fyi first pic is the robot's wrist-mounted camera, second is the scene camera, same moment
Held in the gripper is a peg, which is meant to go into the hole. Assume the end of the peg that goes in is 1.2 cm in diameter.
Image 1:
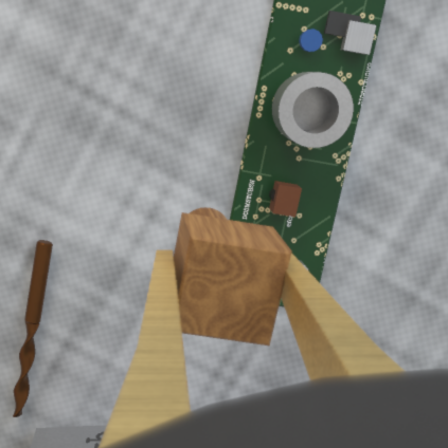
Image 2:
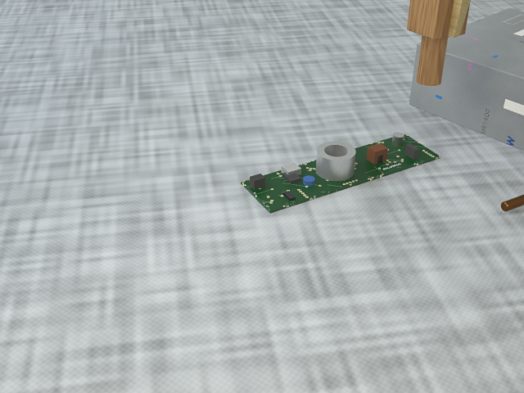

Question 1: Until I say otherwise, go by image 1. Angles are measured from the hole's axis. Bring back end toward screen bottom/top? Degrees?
Toward screen top, 3°

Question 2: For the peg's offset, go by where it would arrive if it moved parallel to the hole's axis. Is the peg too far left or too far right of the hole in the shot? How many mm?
Left, 34 mm

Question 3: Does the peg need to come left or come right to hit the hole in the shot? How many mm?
Right, 34 mm

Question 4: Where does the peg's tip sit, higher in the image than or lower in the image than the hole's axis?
lower

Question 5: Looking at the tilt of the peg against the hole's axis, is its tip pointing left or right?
left

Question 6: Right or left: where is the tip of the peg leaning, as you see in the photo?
left

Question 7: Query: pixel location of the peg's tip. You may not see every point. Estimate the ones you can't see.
[204, 232]

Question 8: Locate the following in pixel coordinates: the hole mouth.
[315, 110]

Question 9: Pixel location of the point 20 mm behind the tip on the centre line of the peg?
[215, 257]

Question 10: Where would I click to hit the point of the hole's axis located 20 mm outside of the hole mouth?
[332, 114]

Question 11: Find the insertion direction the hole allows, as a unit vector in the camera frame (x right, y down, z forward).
[0.00, -0.23, 0.97]

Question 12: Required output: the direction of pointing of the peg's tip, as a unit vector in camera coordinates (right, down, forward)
[-0.05, -0.29, 0.96]

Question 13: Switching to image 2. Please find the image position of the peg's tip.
[428, 81]

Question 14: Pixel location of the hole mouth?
[336, 150]

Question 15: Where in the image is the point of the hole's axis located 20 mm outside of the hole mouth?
[338, 117]

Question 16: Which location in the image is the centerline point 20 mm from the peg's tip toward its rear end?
[434, 41]

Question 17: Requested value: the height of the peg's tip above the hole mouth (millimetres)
44

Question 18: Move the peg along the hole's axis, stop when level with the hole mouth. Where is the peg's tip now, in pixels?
[416, 160]

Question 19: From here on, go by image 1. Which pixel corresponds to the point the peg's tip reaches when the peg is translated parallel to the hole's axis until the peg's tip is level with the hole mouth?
[194, 200]

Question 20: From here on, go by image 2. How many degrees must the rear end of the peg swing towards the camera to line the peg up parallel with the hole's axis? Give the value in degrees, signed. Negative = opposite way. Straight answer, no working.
4
